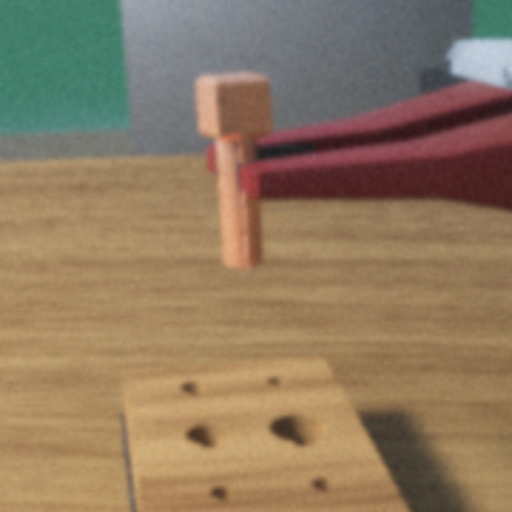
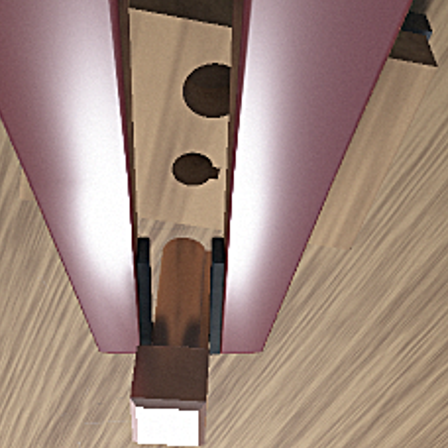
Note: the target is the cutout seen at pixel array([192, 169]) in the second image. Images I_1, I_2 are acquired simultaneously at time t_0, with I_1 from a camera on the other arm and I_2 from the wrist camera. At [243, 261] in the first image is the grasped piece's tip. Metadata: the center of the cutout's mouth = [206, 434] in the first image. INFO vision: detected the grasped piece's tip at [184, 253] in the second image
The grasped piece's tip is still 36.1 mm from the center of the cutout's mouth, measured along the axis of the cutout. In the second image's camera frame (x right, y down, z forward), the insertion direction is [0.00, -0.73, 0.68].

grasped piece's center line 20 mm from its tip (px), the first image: [238, 162]
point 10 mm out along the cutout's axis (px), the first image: [205, 391]
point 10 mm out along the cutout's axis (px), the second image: [193, 199]
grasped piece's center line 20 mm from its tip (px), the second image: [176, 339]
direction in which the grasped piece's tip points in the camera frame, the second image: [0.07, -0.73, 0.68]
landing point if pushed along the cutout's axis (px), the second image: [183, 132]
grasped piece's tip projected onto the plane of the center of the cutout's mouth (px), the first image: [244, 423]
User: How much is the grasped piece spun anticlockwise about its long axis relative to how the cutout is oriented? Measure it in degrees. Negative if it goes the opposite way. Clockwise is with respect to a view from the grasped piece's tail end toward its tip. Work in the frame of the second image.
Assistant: 11.6
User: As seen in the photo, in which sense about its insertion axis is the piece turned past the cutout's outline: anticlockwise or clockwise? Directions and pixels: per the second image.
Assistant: anticlockwise
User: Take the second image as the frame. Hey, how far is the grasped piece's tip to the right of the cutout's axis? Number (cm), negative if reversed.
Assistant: -0.2
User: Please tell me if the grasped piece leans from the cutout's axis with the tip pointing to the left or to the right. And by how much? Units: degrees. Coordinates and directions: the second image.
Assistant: 3.9° right
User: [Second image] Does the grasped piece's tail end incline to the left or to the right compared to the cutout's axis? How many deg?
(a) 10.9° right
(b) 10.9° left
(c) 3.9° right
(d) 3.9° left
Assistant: d
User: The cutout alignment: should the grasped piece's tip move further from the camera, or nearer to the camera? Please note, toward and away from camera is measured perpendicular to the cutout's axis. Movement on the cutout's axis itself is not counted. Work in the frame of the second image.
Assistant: further
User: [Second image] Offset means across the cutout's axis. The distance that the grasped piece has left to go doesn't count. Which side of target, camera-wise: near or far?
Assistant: Near.
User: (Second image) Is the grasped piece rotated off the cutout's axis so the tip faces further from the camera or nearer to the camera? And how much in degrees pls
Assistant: 0.2° nearer
